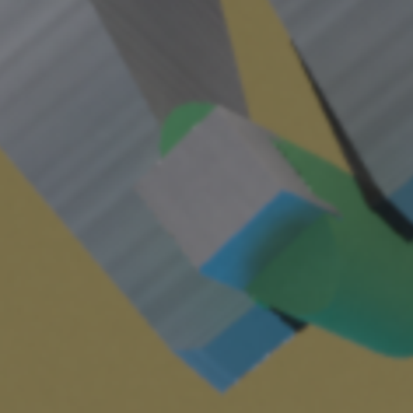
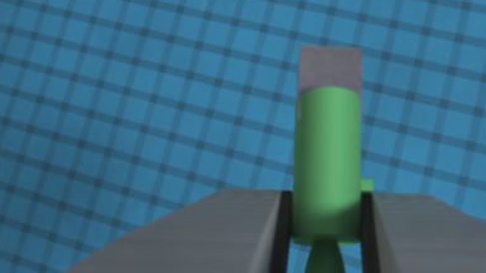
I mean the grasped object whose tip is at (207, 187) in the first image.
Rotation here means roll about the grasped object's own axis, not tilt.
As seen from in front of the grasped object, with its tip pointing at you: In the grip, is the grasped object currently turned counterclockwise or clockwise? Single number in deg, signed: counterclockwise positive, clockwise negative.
4
